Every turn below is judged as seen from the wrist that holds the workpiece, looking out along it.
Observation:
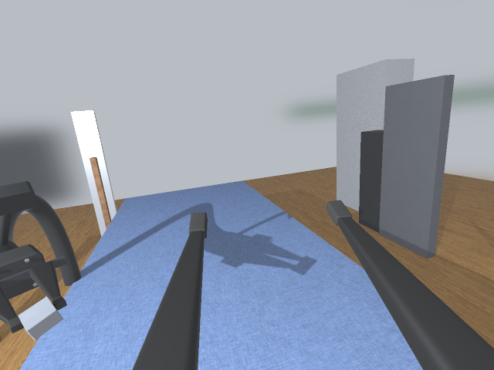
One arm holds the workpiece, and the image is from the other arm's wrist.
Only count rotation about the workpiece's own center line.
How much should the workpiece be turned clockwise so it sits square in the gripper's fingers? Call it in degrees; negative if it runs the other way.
-14
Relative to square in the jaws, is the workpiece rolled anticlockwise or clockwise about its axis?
Clockwise
